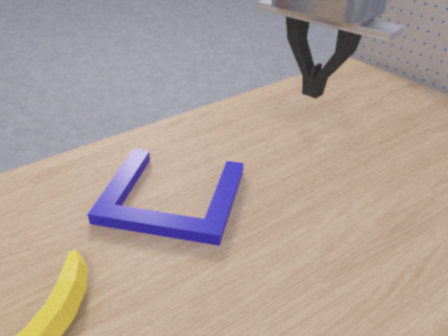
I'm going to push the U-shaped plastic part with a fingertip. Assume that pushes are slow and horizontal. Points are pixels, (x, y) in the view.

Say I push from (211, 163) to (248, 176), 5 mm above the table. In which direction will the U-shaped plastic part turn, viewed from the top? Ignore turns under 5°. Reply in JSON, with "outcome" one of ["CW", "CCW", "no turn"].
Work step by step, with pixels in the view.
In the view, it goes mostly right.
The center of mass is at (167, 199).
The push's line passes above the center of mass.
Pushing right, above the center of mass, turns it clockwise.
Answer: {"outcome": "CW"}
